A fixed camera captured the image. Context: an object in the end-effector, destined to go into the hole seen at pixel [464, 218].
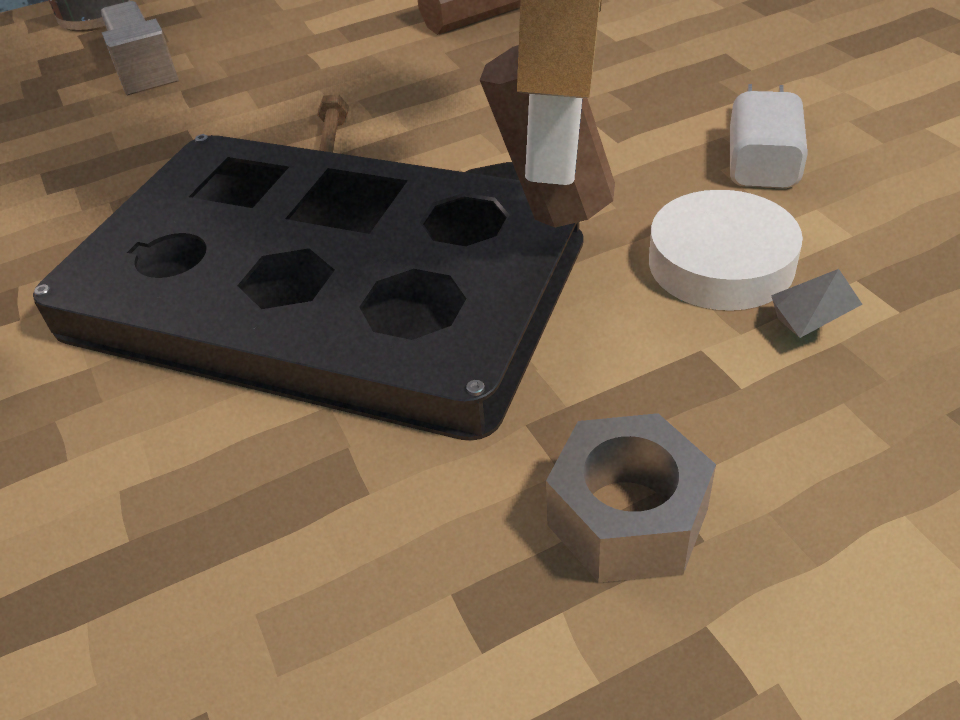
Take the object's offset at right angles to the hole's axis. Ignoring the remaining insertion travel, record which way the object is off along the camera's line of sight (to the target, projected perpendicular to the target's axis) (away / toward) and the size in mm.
Toward, 14.8 mm
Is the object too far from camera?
No
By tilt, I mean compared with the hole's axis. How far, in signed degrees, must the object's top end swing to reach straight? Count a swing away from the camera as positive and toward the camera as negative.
-6.5°
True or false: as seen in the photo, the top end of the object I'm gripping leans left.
True
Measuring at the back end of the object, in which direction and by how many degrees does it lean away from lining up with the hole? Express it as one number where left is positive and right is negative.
+17.2°
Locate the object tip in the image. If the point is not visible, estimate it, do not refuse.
(575, 201)
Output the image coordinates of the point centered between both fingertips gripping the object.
(555, 143)
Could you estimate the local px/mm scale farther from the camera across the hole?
1.7
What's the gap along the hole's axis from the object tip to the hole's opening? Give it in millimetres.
15.1 mm
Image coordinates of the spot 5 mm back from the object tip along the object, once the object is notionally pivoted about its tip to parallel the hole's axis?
(575, 188)
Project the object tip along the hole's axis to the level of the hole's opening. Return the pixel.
(574, 238)
